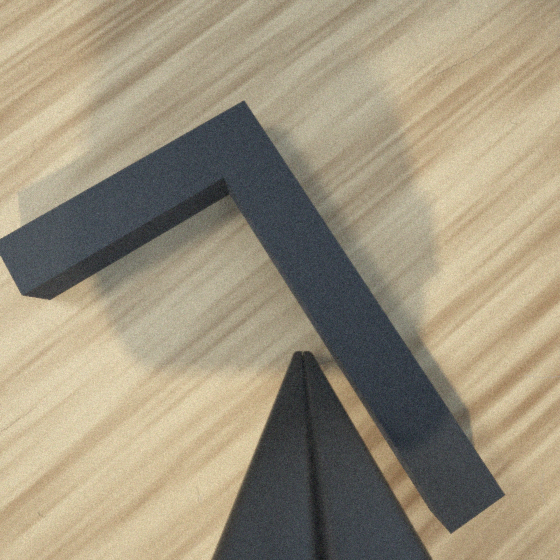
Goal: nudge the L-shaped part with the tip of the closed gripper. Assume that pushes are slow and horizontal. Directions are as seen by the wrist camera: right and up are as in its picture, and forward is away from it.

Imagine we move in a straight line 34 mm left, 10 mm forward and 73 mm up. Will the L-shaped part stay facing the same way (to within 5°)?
Yes.

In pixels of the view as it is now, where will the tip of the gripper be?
(204, 143)

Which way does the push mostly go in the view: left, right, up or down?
up

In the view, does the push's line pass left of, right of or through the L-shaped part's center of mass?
Through it

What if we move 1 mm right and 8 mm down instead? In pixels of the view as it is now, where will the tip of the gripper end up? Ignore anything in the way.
(304, 378)

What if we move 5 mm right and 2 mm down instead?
(317, 360)

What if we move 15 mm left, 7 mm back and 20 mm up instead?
(255, 293)

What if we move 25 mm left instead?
(226, 355)
